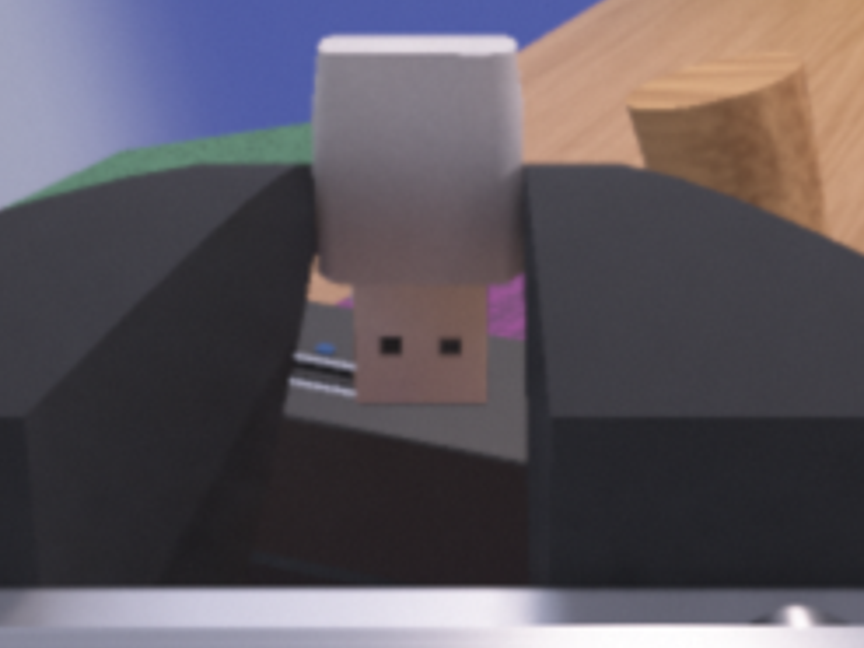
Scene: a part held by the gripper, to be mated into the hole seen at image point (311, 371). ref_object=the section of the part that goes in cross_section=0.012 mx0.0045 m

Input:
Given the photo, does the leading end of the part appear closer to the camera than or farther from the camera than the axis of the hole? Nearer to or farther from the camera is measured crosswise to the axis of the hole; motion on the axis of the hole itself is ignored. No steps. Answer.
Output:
Closer
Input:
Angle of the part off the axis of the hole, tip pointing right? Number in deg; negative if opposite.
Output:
7
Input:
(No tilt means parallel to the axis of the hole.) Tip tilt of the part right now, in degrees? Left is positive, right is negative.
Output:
-7°
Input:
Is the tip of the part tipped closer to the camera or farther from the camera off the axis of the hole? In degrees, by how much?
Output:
1° closer
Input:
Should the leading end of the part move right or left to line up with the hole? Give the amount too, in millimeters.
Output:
11.0 mm left
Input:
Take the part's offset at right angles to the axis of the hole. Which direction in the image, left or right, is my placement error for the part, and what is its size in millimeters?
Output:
Right, 11.0 mm
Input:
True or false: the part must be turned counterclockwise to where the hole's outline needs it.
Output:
False
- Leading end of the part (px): (422, 394)
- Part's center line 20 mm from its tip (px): (419, 185)
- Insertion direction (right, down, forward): [-0.13, 0.95, 0.28]
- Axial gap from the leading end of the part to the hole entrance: 6.8 mm
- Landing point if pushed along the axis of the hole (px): (414, 460)
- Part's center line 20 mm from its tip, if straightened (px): (448, 188)
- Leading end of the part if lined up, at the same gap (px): (317, 310)
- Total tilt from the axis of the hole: 7°
